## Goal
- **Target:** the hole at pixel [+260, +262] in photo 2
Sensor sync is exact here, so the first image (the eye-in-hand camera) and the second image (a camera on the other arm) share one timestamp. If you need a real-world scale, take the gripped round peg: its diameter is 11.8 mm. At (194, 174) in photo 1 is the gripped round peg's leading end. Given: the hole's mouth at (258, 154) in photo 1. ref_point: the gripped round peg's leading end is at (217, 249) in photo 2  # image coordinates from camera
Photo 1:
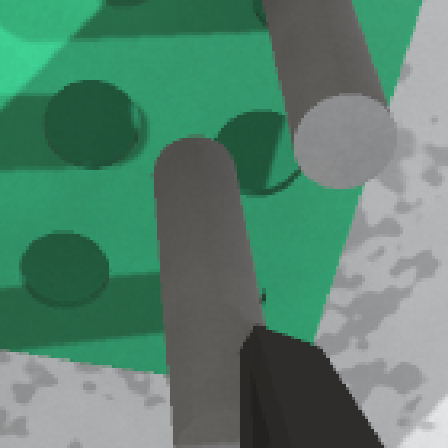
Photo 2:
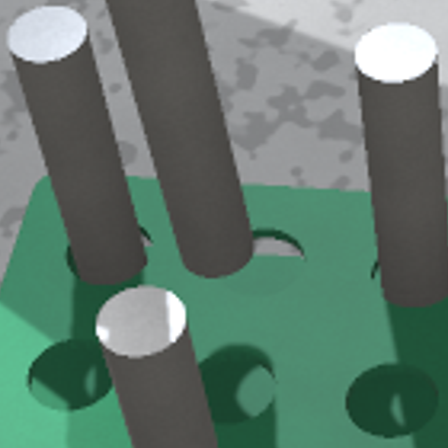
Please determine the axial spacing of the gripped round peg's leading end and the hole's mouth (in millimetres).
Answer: 15.8 mm

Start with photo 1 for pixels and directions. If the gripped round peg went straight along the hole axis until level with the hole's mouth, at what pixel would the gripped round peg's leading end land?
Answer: (190, 125)

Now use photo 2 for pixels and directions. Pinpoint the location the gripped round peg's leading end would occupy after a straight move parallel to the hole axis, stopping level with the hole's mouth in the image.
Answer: (231, 314)

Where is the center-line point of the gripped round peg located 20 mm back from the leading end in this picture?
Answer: (193, 158)

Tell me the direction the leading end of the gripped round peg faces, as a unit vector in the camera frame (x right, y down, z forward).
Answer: [0.11, 0.57, 0.82]

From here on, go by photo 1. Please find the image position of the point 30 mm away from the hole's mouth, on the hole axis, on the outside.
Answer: (275, 254)

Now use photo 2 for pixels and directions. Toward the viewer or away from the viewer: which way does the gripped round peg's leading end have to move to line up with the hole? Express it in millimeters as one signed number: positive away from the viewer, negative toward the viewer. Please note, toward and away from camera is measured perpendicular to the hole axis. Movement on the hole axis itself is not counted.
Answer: 9.7

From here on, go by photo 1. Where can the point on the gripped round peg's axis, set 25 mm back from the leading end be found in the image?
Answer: (205, 259)

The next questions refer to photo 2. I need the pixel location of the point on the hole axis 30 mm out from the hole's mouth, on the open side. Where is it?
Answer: (236, 132)

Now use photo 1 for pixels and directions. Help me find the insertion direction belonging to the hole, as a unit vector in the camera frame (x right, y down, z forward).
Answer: [0.00, -0.60, 0.80]

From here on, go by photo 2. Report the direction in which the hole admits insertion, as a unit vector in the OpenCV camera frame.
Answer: [0.07, 0.55, 0.83]

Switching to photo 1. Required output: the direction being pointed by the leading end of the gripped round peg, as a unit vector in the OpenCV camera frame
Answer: [-0.02, -0.57, 0.82]

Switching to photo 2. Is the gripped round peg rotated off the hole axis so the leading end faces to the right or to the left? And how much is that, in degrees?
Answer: Right, 2 deg

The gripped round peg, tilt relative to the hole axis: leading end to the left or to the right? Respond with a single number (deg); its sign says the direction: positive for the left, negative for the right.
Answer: -2
